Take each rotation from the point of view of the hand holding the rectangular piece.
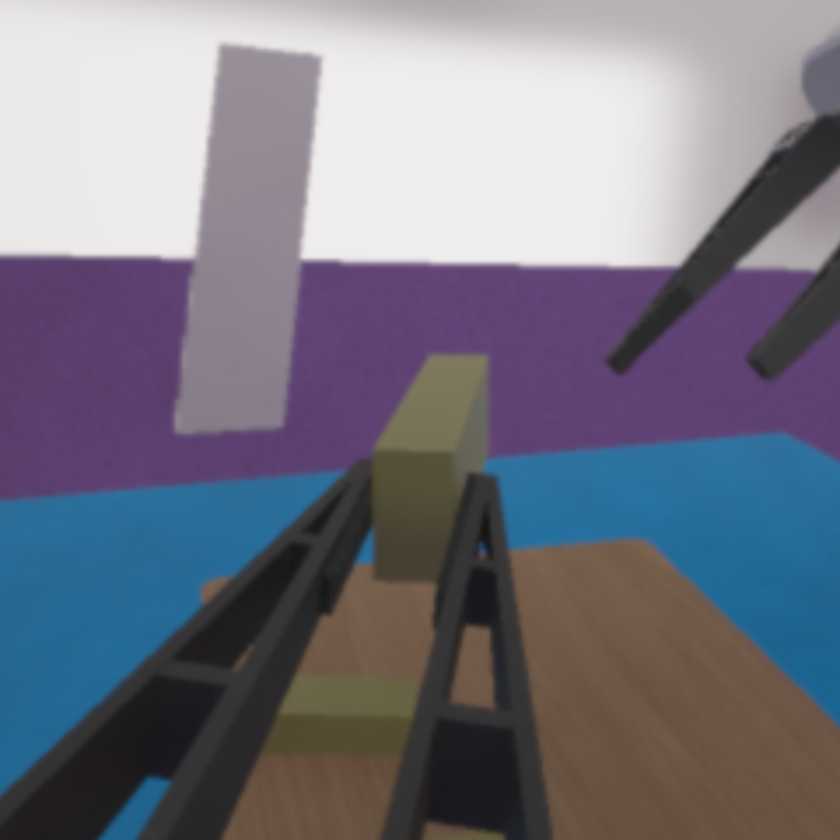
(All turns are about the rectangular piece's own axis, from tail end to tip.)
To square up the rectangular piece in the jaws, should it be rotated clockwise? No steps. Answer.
yes
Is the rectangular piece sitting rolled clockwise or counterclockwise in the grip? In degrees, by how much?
6° counterclockwise
